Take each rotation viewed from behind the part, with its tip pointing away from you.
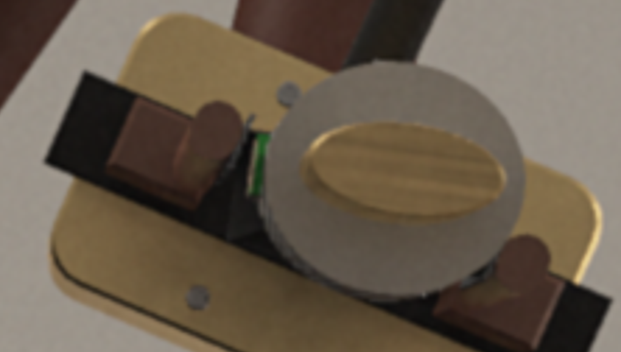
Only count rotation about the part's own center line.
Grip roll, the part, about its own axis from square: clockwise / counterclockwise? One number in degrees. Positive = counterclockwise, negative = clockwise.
-16
